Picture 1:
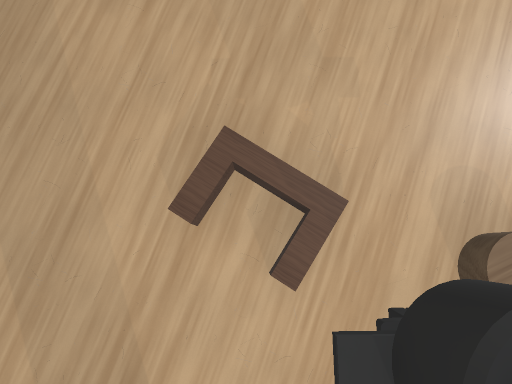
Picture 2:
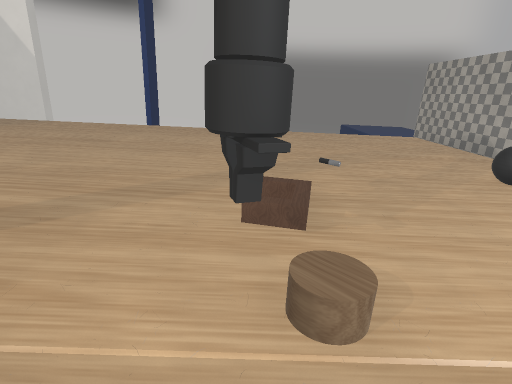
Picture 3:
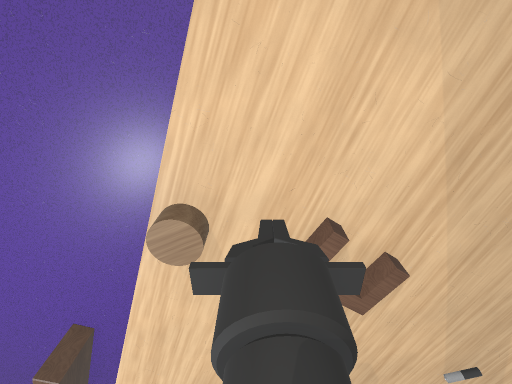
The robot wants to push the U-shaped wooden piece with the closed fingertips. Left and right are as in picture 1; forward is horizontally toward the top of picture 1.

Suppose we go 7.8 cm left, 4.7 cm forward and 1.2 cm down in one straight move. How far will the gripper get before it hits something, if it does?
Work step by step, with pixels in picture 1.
Path of the gripper's tip: (406, 328) to (261, 239)
Height above the table: 4.8 cm to 3.6 cm
Nothing is in the way.
Answer: All the way
